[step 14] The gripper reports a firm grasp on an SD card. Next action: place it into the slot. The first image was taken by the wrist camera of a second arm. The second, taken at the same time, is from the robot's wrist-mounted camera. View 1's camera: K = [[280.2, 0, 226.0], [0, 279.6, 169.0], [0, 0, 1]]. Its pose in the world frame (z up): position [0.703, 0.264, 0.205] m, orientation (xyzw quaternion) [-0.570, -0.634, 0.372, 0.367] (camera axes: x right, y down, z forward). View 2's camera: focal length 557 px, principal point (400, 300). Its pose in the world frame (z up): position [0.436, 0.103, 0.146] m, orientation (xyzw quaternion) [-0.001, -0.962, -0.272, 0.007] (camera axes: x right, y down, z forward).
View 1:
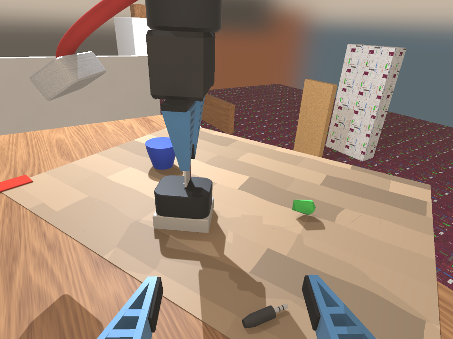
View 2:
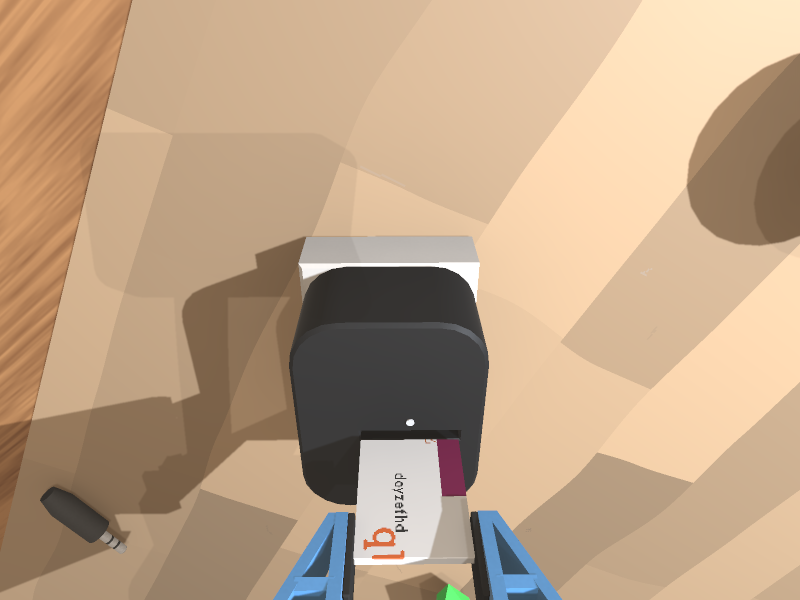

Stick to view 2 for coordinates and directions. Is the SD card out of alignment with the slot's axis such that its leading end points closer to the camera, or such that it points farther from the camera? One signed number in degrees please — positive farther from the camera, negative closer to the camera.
0
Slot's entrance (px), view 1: (188, 183)
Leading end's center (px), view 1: (187, 182)
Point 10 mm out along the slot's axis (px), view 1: (187, 175)
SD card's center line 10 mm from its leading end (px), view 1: (187, 174)
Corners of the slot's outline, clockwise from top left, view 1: (188, 178), (191, 178), (187, 189), (184, 189)
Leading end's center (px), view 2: (409, 442)
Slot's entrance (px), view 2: (409, 435)
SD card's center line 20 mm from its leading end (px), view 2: (412, 510)
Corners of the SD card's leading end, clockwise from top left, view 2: (360, 439), (458, 438), (457, 444), (361, 445)
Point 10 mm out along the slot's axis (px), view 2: (411, 466)
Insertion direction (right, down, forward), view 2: [-0.01, -0.52, 0.85]
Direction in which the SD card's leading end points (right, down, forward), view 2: [-0.01, -0.52, 0.85]
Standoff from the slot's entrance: 2.3 mm
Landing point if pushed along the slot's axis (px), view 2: (409, 435)
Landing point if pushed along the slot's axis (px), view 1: (187, 183)
